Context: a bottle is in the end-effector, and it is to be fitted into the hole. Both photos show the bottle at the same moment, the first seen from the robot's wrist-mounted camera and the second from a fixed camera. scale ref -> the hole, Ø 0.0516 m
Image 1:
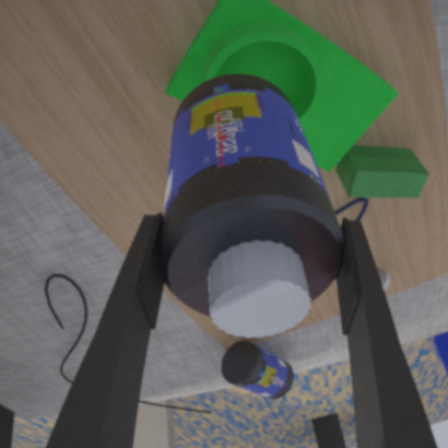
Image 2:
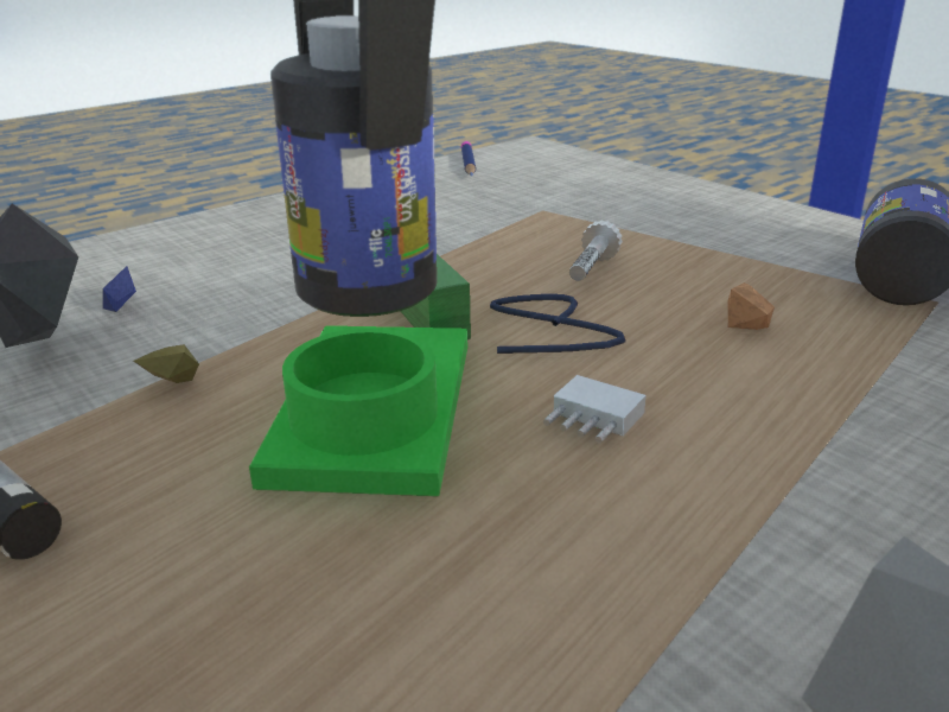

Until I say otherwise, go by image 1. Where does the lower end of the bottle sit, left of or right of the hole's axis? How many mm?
Left, 18 mm
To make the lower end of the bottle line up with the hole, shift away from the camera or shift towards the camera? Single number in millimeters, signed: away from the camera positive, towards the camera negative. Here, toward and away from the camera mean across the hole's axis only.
6
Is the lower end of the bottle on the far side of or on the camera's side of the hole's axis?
Camera's side
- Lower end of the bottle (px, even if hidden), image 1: (235, 128)
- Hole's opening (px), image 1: (265, 89)
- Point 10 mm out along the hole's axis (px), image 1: (268, 98)
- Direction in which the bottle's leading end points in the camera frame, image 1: [-0.14, -0.76, 0.64]
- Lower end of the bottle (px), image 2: (367, 287)
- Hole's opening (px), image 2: (359, 361)
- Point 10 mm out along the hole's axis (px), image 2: (357, 339)
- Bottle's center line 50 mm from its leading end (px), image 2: (357, 148)
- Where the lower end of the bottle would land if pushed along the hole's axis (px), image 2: (375, 382)
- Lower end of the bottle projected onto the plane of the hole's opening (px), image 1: (227, 90)
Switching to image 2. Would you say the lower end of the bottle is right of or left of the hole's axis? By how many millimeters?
Right, 5 mm
